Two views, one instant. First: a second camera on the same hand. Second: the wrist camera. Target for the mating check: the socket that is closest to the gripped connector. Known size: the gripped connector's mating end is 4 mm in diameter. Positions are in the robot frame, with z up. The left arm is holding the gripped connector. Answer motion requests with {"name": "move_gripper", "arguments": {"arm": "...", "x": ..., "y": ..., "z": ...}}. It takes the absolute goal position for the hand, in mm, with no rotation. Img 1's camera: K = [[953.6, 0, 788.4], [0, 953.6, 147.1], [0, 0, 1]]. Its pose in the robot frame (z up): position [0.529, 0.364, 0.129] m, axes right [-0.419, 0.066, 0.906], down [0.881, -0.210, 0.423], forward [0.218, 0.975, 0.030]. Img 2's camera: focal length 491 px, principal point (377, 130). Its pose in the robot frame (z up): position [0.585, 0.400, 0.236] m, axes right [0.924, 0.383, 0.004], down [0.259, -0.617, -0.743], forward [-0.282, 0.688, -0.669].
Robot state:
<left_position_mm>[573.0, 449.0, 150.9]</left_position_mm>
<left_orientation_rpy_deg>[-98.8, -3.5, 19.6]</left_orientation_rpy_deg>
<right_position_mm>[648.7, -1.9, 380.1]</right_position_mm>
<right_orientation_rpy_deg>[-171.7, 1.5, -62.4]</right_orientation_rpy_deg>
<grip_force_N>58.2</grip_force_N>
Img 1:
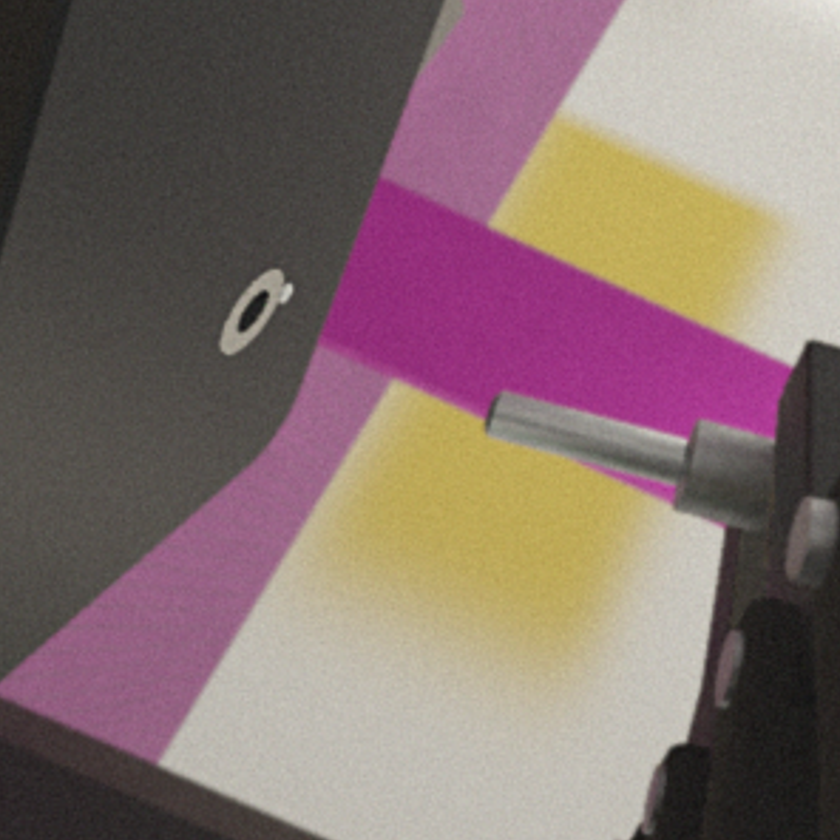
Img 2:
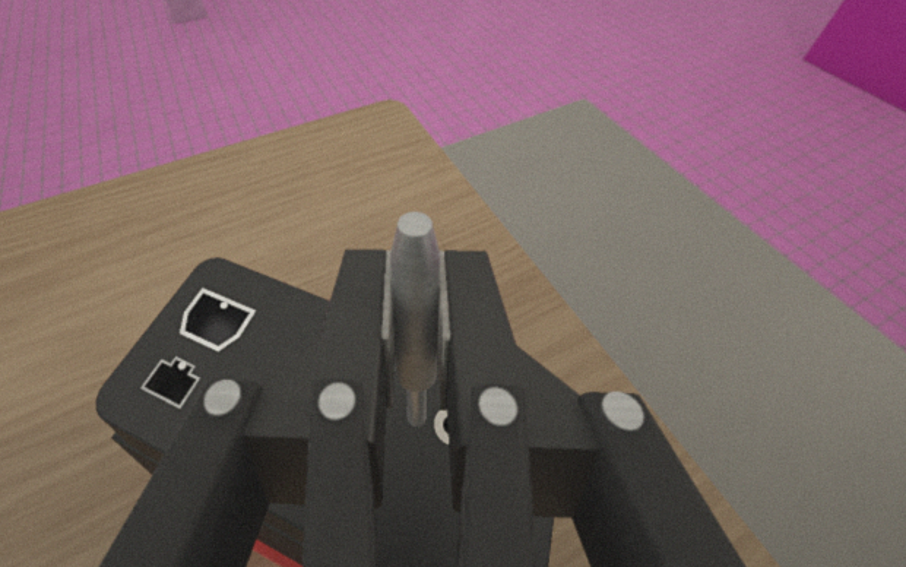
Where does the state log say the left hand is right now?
[573.0, 449.0, 150.9]
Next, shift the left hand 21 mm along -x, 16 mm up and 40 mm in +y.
{"name": "move_gripper", "arguments": {"arm": "left", "x": 552.0, "y": 489.0, "z": 166.9}}
